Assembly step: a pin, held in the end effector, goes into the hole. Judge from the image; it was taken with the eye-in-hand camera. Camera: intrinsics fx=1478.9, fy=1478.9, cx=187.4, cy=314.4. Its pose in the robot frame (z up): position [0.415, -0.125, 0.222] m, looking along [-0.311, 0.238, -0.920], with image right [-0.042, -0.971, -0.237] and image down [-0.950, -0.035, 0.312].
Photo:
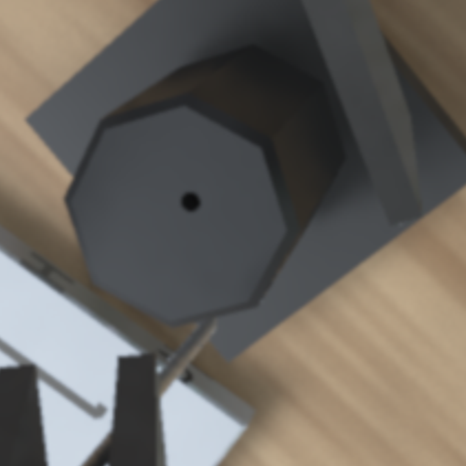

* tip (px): (214,318)
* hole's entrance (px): (190,201)
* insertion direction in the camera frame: [0.24, -0.31, 0.92]
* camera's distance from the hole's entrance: 18.2 cm
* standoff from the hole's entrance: 3.2 mm
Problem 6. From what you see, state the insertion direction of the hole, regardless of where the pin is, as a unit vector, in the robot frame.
[0.00, 0.00, -1.00]
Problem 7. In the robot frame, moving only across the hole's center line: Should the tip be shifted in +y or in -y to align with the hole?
+y
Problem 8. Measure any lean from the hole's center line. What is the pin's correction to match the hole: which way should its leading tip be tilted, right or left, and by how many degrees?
Left, 2 degrees
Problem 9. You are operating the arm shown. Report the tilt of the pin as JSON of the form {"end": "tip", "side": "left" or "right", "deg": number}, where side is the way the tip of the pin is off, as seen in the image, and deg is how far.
{"end": "tip", "side": "right", "deg": 2}
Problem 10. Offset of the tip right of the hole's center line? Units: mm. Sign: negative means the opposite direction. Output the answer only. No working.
3.8
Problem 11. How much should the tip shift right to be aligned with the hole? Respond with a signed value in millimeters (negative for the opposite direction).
-3.8
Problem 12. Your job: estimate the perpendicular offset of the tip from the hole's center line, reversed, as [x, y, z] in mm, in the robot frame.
[13.8, 3.2, 0.0]
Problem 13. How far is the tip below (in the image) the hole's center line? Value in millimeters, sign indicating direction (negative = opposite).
13.6
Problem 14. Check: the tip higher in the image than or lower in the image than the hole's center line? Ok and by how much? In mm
lower, 13.6 mm
